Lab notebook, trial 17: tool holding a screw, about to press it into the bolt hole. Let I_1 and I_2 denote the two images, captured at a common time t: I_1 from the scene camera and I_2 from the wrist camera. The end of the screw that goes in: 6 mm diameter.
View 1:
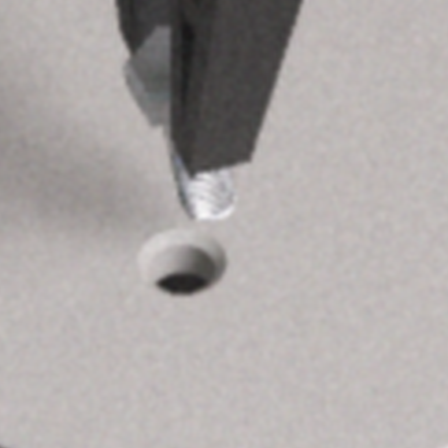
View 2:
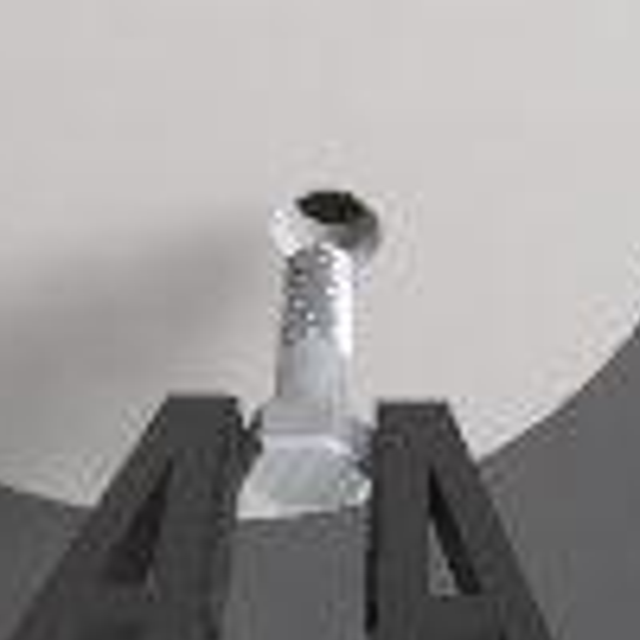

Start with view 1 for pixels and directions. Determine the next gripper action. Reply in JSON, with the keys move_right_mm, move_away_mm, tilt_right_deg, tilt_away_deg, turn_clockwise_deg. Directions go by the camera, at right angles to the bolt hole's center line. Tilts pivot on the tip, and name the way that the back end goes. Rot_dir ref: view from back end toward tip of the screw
{"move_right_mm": -2.7, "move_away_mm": -0.9, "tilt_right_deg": 10, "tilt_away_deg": 4, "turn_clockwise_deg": 0}

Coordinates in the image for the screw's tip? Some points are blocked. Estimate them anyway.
(209, 201)

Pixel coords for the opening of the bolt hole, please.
(182, 262)

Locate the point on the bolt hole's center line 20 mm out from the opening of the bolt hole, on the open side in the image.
(185, 129)

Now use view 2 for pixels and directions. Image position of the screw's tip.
(319, 265)

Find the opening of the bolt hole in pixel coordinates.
(327, 231)

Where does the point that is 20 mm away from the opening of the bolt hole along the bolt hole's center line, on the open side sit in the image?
(311, 381)

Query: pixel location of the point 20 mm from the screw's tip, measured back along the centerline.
(306, 459)

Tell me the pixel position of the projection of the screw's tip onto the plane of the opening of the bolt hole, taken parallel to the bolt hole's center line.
(326, 206)

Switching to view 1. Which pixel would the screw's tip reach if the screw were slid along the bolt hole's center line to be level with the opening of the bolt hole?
(207, 255)
